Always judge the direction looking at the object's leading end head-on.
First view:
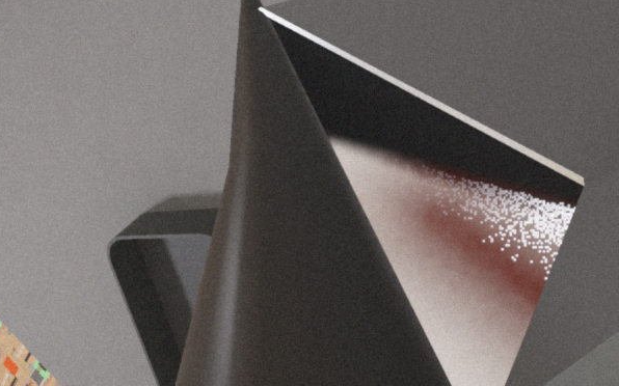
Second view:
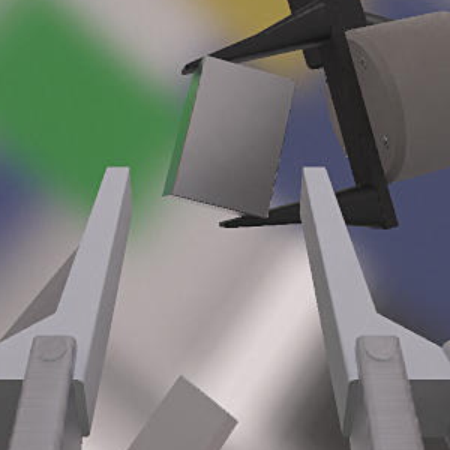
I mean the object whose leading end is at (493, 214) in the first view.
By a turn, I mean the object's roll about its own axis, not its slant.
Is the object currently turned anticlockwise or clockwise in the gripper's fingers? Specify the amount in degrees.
28° clockwise
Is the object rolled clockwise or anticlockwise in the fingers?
Clockwise
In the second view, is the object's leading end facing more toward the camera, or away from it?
Toward
